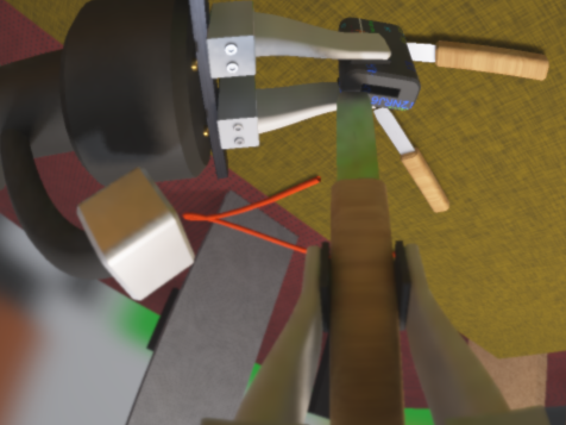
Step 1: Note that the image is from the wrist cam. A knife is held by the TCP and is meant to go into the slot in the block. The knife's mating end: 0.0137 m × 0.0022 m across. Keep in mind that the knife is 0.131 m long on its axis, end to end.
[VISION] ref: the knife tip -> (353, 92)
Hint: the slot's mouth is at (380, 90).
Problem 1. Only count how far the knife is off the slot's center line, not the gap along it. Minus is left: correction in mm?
11.3 mm

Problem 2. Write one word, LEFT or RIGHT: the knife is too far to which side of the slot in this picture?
LEFT

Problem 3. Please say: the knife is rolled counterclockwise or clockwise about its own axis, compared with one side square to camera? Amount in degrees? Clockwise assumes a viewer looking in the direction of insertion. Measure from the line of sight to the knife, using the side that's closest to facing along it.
clockwise, 3°

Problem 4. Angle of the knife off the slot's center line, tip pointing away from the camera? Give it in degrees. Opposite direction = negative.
+1

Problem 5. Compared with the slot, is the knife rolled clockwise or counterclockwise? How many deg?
counterclockwise, 12°

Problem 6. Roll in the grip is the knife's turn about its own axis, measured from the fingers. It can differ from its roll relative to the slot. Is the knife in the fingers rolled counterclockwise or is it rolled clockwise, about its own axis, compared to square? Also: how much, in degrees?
0°

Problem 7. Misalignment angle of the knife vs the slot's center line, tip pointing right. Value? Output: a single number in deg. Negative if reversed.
+1
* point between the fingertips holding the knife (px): (362, 265)
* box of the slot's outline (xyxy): [360, 83, 400, 97]
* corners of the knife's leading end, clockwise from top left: (339, 91), (366, 91), (366, 93), (339, 94)
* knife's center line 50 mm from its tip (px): (358, 185)
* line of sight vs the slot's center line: 38°
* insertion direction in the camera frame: [-0.03, -0.84, 0.55]
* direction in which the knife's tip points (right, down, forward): [0.00, -0.83, 0.56]
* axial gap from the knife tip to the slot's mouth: 0.13 cm
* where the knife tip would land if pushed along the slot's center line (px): (353, 90)
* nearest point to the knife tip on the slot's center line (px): (380, 92)
